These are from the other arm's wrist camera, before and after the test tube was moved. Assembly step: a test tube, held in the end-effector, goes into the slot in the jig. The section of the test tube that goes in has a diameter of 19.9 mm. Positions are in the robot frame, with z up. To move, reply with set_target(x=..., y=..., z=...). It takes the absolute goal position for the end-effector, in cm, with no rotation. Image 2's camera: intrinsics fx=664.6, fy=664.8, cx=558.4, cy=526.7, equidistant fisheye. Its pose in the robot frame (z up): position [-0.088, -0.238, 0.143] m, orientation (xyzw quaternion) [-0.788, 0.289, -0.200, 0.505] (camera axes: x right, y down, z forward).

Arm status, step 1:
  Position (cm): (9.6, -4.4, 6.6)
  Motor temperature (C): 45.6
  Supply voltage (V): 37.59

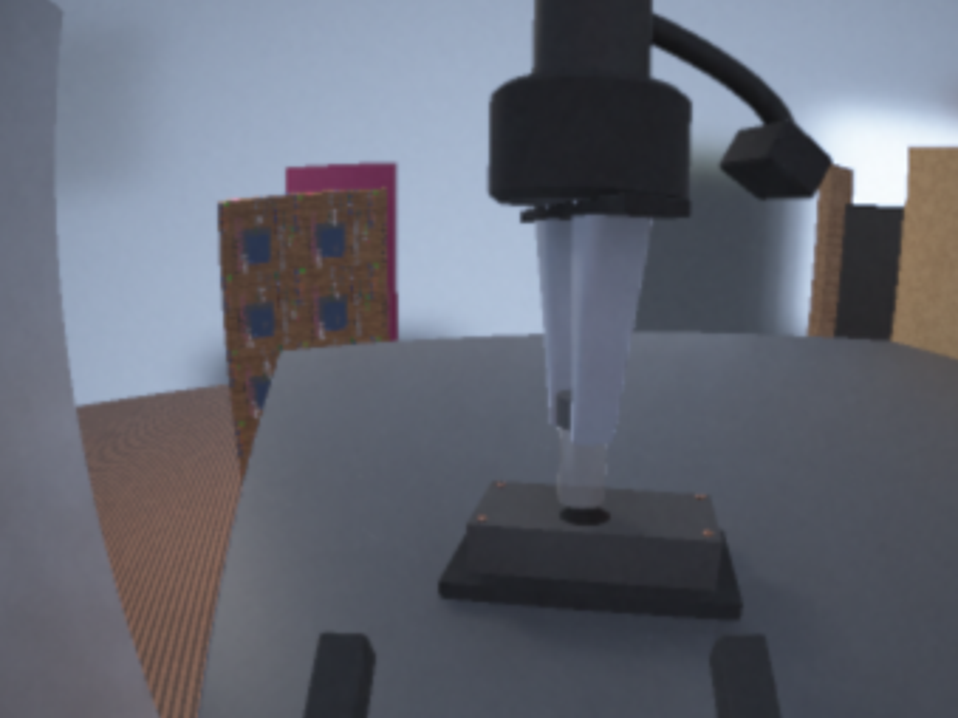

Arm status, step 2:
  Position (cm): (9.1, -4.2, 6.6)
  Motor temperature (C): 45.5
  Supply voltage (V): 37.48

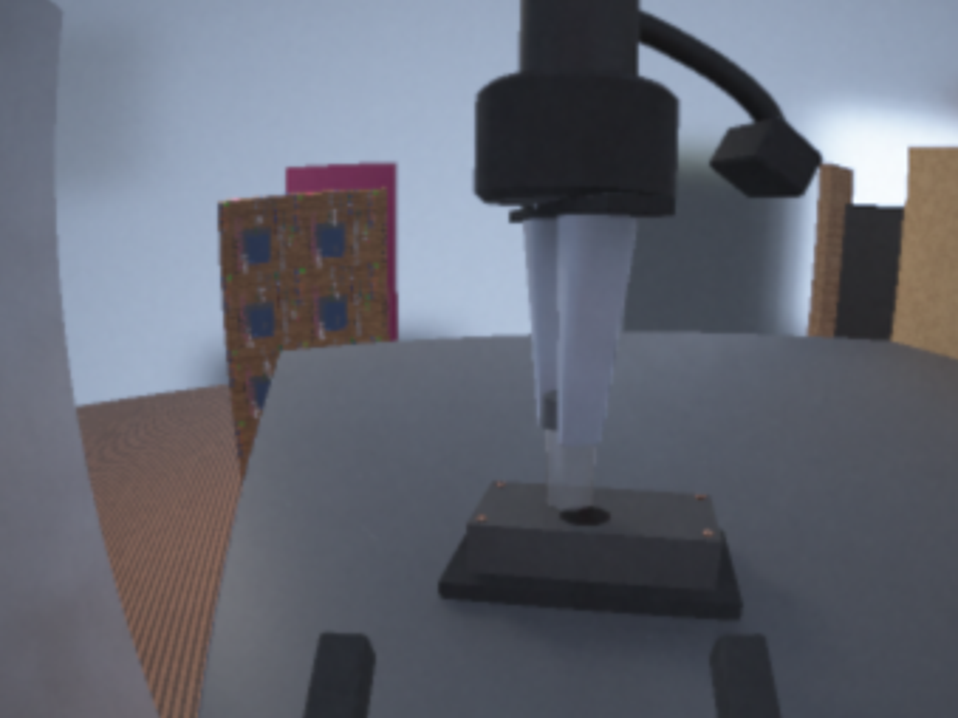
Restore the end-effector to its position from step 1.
set_target(x=9.6, y=-4.4, z=6.6)
